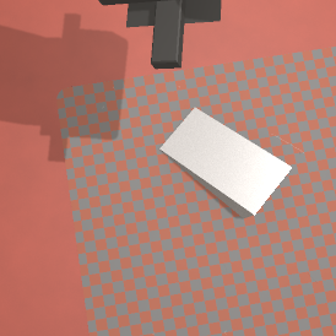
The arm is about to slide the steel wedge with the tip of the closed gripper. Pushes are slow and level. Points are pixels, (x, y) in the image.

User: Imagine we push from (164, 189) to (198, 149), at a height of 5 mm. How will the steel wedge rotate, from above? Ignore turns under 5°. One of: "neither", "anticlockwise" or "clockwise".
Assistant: clockwise
